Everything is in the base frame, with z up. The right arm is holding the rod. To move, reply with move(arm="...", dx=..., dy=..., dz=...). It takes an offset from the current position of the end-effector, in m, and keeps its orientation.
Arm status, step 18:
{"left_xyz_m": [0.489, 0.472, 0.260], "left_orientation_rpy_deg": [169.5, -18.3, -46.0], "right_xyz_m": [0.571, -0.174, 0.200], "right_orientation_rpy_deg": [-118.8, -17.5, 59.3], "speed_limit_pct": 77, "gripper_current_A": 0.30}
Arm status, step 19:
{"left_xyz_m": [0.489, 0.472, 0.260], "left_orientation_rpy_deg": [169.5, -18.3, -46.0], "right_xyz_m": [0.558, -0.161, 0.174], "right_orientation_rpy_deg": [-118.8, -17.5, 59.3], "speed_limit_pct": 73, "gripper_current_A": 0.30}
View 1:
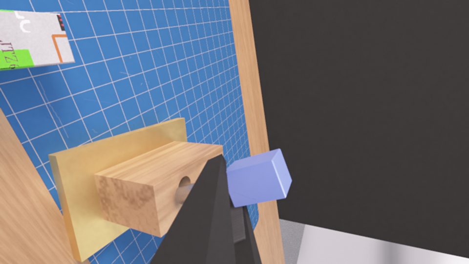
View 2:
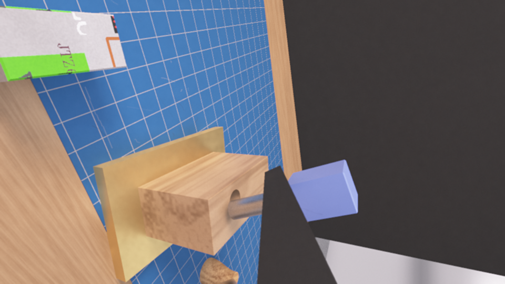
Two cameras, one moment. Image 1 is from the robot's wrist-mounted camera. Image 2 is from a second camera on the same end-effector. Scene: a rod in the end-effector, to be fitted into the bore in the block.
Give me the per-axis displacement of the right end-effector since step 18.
[-0.013, 0.013, -0.026]
